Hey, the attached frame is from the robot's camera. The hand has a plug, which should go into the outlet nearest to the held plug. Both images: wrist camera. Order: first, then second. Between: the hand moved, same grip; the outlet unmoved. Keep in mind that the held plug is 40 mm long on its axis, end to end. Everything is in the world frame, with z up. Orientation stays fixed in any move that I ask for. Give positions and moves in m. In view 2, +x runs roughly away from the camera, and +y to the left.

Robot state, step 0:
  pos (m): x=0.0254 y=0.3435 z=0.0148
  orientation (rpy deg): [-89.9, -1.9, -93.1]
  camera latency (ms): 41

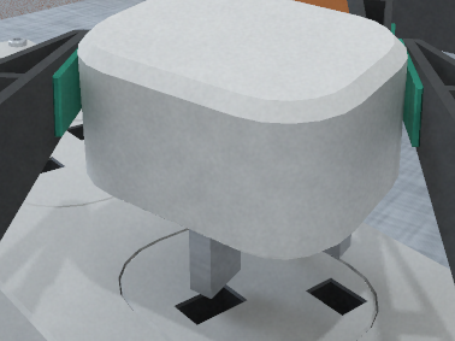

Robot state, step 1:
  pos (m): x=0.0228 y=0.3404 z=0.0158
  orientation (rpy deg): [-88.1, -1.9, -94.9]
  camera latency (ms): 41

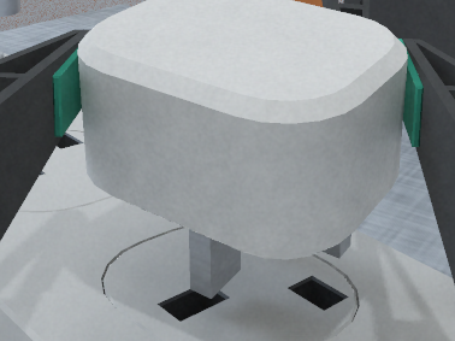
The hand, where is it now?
x=0.0228 y=0.3404 z=0.0158
